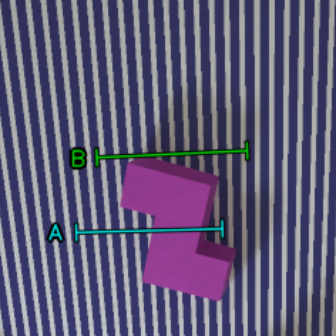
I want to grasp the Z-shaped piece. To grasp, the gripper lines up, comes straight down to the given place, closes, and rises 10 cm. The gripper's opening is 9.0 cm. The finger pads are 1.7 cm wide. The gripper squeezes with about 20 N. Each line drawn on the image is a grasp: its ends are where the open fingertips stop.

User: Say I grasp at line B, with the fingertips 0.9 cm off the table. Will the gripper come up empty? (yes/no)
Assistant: yes
